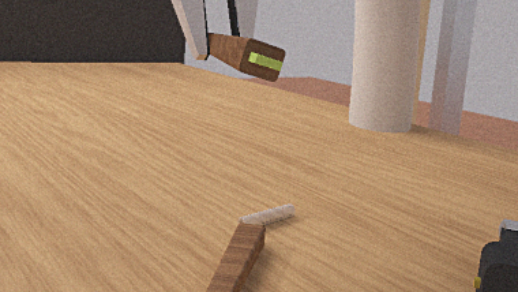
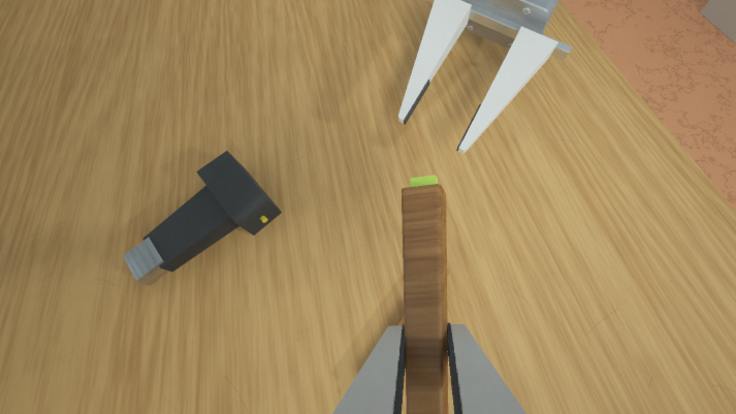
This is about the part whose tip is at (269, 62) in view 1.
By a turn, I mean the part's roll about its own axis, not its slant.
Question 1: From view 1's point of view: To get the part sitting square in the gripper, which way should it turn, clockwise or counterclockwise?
Counterclockwise
